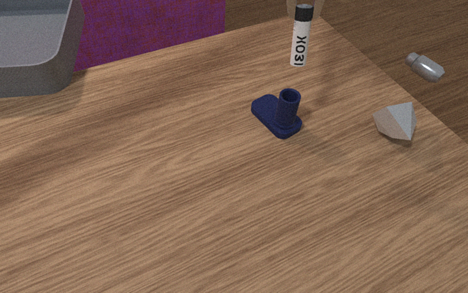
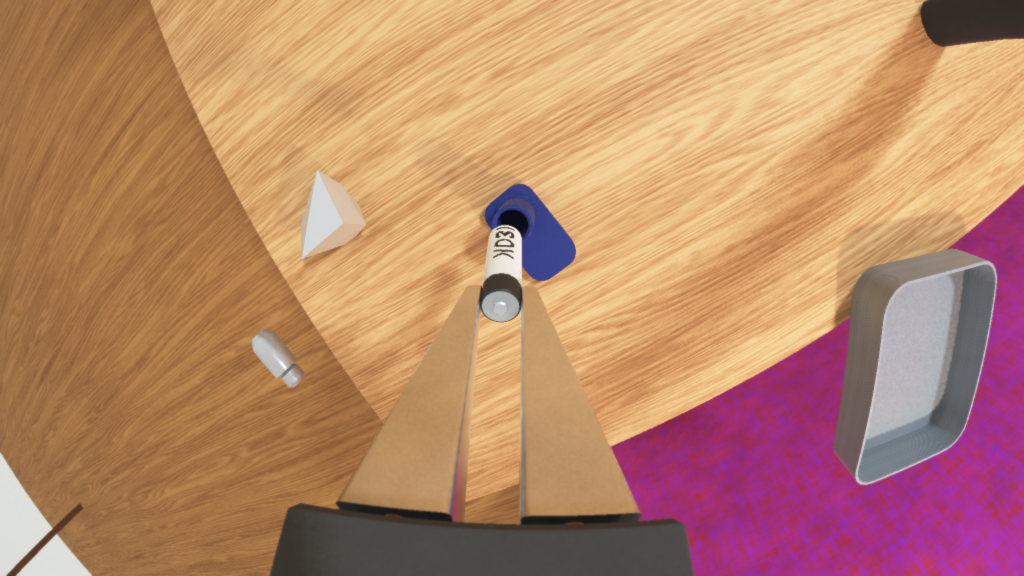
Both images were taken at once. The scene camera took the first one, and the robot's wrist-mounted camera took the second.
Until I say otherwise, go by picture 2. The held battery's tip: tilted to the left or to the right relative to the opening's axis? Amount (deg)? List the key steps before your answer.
Tip at (505, 239)
50 mm back along its center line: (500, 306)
If it were straight, that would be at (491, 268)
The difference has a component of 8.5 px to the right
At about 2.94 px/mm, that's 8.5 / 2.94 = 2.9 mm
Its tail end leans asin(2.9 / 50) = 3° that way, so its tip points to the left
=> 3° left
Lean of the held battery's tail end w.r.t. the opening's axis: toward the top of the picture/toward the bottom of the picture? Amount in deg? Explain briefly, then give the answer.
Tip at (505, 239)
50 mm back along its center line: (500, 306)
If it were straight, that would be at (491, 268)
The difference has a component of 40.0 px toward the bottom of the picture
At about 2.83 px/mm, that's 40.0 / 2.83 = 14.1 mm
Its tail end leans asin(14.1 / 50) = 16° that way, so its tip points toward the top of the picture
=> 16° down
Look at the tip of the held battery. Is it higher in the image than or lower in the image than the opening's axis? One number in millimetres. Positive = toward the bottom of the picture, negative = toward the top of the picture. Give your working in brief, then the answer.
Tip at (505, 239), opening at (512, 225)
Gap along the axis ≈ 39.2 mm
Pushed straight in, it lands at (512, 225)
Its miss has a component of 0.6 px toward the top of the picture
Scale that way ≈ 1.88 px/mm
Offset = 0.6 / 1.88 = 0.3 mm
=> -0.3
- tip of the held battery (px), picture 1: (297, 64)
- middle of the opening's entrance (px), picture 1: (290, 95)
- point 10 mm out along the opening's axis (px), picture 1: (292, 87)
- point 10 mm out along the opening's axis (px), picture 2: (510, 229)
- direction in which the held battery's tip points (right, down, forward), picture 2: [0.02, -0.55, 0.83]
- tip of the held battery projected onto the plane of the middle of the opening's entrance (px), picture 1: (290, 95)
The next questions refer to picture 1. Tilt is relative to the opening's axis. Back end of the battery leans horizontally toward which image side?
Left
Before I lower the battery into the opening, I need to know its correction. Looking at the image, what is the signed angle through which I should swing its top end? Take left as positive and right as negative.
-7°
